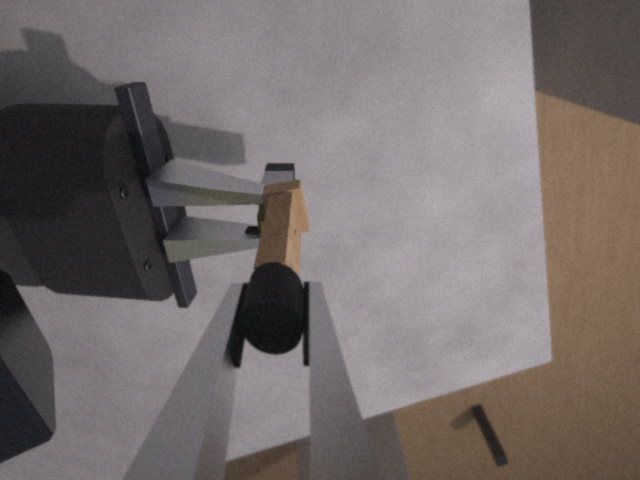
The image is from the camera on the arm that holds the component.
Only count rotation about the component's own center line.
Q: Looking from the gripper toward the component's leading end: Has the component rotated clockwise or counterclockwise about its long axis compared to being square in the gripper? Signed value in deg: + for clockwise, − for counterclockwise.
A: -9
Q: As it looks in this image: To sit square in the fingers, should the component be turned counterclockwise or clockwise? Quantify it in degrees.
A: Clockwise, 9°
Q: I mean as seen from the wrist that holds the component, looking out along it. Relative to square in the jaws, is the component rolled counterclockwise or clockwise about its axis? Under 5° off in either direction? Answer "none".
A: Counterclockwise
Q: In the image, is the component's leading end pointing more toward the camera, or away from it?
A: Away
